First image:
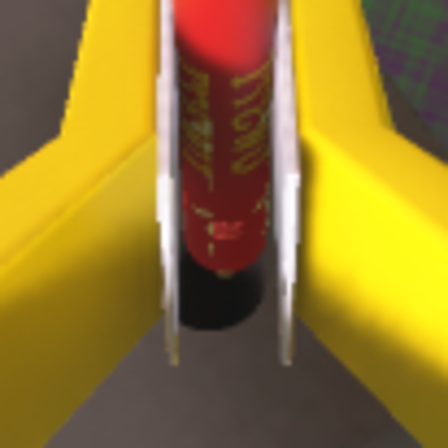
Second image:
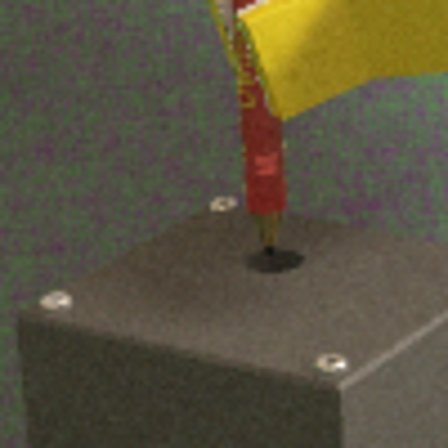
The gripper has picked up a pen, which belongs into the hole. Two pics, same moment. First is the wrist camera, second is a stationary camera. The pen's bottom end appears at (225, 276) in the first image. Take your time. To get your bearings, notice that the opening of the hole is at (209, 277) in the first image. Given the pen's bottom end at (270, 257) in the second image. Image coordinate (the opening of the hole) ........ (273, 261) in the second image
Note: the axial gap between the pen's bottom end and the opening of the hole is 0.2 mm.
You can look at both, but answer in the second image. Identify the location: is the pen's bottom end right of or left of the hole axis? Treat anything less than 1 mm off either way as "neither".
neither
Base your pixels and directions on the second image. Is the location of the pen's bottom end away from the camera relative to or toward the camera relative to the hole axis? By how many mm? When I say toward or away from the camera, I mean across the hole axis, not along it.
2 mm away
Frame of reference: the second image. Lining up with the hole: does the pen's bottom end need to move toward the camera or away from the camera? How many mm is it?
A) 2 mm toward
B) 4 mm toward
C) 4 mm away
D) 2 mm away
A
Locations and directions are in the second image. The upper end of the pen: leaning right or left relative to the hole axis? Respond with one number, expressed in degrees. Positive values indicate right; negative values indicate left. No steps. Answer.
0
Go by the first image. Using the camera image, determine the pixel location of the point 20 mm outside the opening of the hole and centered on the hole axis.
(207, 194)
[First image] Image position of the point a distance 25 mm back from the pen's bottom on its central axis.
(225, 169)
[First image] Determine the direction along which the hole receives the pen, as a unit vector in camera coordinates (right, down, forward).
[0.00, 0.49, 0.87]
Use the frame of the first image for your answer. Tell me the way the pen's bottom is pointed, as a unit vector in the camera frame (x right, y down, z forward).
[0.00, 0.49, 0.87]
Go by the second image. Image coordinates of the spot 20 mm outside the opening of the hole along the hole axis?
(267, 163)
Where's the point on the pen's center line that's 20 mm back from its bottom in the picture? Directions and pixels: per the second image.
(263, 160)
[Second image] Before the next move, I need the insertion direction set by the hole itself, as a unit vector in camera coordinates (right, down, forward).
[0.05, 0.92, 0.38]
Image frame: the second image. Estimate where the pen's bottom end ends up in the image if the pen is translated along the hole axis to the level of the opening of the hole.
(270, 258)
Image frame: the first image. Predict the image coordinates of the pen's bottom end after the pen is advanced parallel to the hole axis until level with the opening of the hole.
(225, 276)
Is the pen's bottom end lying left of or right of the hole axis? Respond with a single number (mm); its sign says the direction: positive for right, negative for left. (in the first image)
2
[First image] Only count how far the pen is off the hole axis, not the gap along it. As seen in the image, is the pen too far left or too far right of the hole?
Too far right
